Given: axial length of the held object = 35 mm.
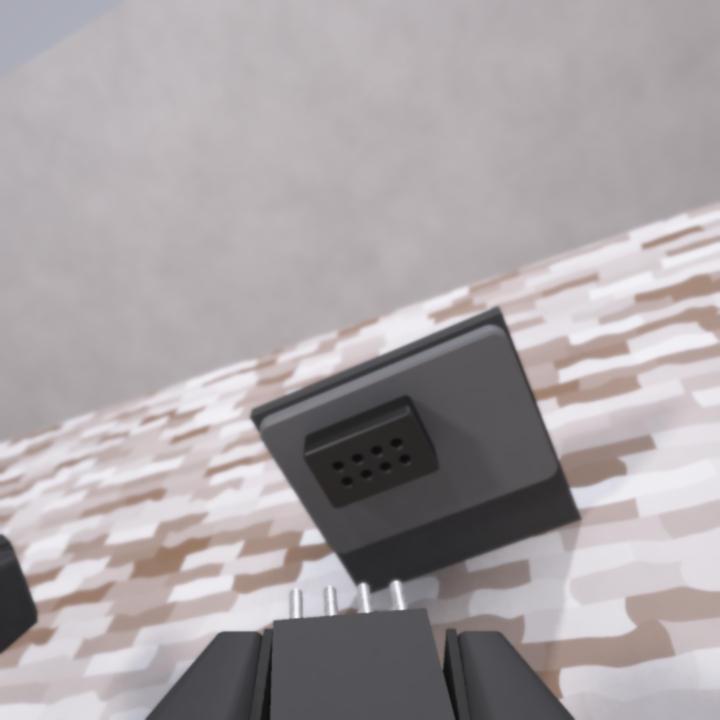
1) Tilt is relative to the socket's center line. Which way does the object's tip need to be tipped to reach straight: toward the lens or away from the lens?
Toward the lens, by 2°.

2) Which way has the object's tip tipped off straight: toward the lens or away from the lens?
Away from the lens, by 2°.

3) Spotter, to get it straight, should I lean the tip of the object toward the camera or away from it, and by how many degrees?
Toward the camera, 2°

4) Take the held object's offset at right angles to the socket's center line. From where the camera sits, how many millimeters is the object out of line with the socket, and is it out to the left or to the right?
5.7 mm, to the left

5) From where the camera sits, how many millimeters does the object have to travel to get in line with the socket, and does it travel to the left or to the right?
5.7 mm, to the right

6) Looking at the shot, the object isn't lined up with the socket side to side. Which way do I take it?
Right

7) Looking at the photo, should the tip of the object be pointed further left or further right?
It should be pointed further right.

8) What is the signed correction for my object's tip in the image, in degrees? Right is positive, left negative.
5°

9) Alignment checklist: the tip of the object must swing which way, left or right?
right

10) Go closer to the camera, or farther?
Farther.

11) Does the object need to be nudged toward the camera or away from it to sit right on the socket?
Away from it

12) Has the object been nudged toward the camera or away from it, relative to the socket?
Toward it

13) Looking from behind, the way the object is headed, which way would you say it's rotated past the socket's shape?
Clockwise.

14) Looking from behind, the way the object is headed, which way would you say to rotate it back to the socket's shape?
Counterclockwise.

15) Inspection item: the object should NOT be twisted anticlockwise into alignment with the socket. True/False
False
